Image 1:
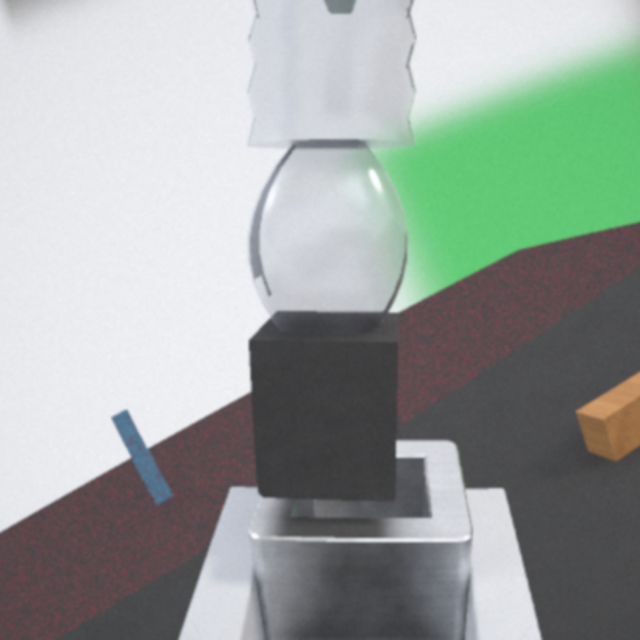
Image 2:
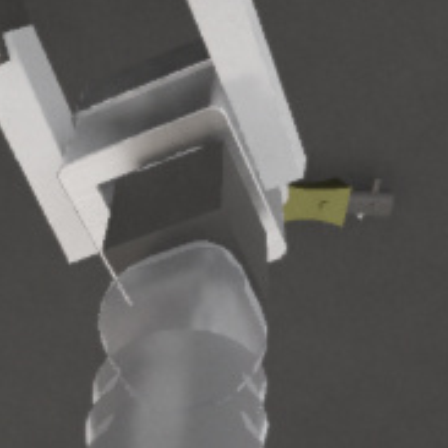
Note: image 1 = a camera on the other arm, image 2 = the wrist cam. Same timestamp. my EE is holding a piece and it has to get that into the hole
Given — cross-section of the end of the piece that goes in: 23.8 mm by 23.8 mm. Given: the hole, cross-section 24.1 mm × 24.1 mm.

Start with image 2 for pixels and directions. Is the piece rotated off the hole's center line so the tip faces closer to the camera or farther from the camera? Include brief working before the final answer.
If it were straight, the piece would be seen about 28° from end-on
It's seen about 30° from end-on
Its back end leans 30 - 28 = 2° farther from the camera, so its tip points closer to the camera
So: closer
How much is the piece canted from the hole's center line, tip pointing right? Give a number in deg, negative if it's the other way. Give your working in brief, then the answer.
Tip at [192, 203]
50 mm back along its center line: [181, 354]
If it were straight, that would be at [180, 343]
The difference has a component of 2.8 px right
At about 6.01 px/mm, that's 2.8 / 6.01 = 0.5 mm
Its back end leans asin(0.5 / 50) = 1° that way, so its tip points left
So: -1
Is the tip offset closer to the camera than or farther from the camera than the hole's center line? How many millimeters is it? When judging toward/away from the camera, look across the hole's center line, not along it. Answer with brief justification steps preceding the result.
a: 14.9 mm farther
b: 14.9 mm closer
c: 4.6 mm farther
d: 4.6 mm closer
Image 2: tip at [192, 203], hole at [173, 213]
Image 1: tip at [333, 471], hole at [364, 482]
Let g be the gap along the axis, d the offset away from image 2's camera, and s the offset to the right in image 2
s ≈ 3.9 mm
In image 2 it looks -2.5 mm out along the axis: 0.47 g + 0.88 d - 0.02 s = -2.5
In image 1 it looks 2.2 mm out along the axis: 0.87 g + 0.41 d + 0.27 s = 2.2
Solving: g = 3.5 mm, d = -4.6 mm
So: d
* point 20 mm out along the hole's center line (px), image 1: [362, 386]
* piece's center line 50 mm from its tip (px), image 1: [329, 198]
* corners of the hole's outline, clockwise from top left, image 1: [310, 454], [424, 454], [429, 516], [293, 515]
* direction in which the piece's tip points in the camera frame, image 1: [-0.02, 0.96, 0.28]
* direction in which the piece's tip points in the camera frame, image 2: [0.02, -0.60, 0.80]
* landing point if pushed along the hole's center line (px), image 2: [193, 195]
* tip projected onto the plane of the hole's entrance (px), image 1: [333, 488]
